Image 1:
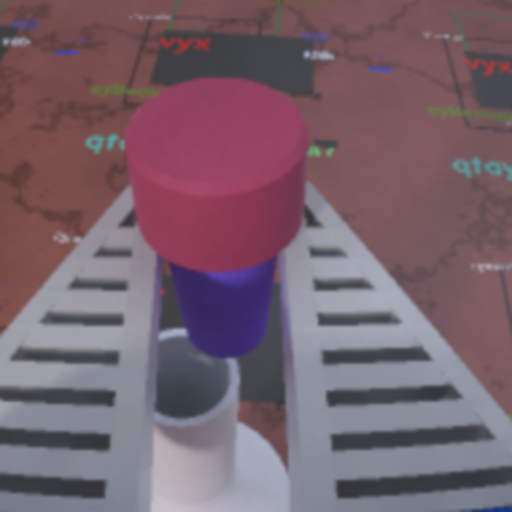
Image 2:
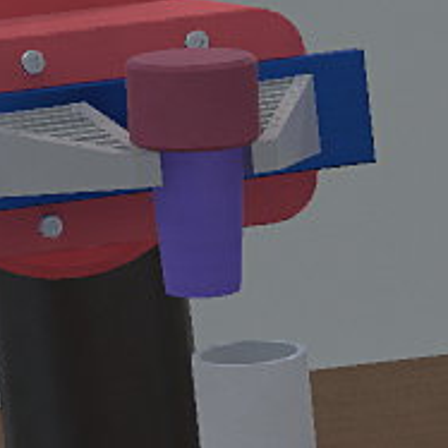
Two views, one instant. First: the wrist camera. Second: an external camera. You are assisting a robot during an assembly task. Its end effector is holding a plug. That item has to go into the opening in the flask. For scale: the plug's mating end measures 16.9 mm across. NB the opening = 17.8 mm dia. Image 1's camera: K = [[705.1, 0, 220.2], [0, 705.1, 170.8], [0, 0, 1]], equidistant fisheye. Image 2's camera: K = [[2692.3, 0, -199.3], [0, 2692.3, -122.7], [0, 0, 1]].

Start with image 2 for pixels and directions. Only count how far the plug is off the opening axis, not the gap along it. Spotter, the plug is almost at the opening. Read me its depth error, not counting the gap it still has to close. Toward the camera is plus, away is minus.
+5 mm
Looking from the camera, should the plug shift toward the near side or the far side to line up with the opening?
Far side
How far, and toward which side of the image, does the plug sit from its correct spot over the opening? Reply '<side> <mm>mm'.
left 7mm
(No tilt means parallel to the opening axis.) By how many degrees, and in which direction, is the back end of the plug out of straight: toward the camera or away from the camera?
2°, toward the camera
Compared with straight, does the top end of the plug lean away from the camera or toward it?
toward
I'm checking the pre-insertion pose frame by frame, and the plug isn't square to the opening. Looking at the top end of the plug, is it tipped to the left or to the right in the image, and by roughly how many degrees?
To the right, about 3°
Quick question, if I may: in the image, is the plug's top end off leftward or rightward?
It is off 3° rightward.
